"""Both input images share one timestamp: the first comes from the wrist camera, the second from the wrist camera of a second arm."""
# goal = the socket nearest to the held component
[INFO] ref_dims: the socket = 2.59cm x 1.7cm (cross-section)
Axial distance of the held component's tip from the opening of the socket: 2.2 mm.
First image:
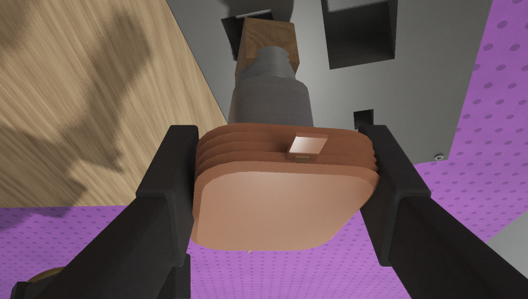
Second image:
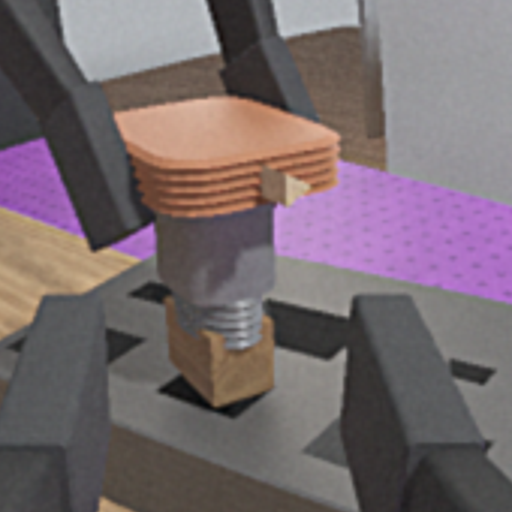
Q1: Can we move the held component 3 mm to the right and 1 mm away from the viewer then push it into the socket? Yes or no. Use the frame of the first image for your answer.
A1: No. That move goes the wrong way. Tilt the held component's rear end 3° to the left and 2° toward the viewer, pivoting on its tip. Twist it 24° anticlockwise, as seen from its rear end. Shift the held component 3 mm to the left and 1 mm away from the viewer. Then guide it straight in.

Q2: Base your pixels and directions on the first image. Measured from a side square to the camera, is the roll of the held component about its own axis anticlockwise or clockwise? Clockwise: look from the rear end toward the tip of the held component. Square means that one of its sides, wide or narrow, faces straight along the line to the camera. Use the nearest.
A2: clockwise

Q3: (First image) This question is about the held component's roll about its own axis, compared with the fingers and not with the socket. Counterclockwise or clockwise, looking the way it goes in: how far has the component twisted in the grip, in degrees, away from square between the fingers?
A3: clockwise, 11 degrees

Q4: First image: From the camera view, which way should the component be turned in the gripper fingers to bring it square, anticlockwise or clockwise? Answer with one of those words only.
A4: anticlockwise
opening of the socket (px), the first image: (255, 44)
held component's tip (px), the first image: (262, 47)
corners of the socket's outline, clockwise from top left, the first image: (220, 19), (270, 8), (285, 67), (242, 74)
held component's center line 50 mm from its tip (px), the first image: (271, 173)
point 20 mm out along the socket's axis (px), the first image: (254, 85)
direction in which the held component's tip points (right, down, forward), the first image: [-0.06, -0.84, 0.54]
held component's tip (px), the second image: (220, 376)
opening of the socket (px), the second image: (214, 389)
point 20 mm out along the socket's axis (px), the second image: (205, 317)
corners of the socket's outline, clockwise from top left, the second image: (153, 391), (196, 361), (276, 386), (234, 419)
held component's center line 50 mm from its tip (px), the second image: (210, 184)
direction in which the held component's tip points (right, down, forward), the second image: [0.05, 0.88, 0.47]
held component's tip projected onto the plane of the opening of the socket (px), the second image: (221, 384)
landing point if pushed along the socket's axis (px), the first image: (262, 43)

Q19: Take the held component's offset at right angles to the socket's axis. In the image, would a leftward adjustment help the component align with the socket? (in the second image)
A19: Yes
